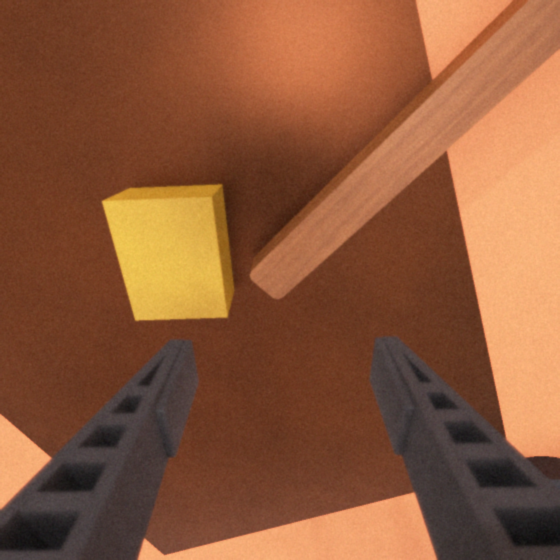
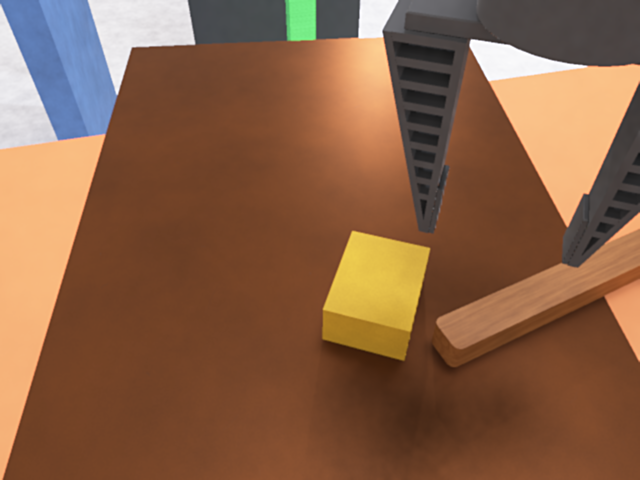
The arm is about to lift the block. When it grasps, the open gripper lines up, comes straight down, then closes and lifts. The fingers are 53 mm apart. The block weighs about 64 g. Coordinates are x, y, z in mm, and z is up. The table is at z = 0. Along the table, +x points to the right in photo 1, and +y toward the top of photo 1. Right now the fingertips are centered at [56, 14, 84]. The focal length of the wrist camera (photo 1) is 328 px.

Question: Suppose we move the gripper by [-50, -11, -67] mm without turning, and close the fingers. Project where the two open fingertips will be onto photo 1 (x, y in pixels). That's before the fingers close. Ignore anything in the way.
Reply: [129, 288] and [235, 286]

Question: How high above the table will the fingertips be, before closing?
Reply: 17 mm

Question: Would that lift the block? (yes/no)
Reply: yes
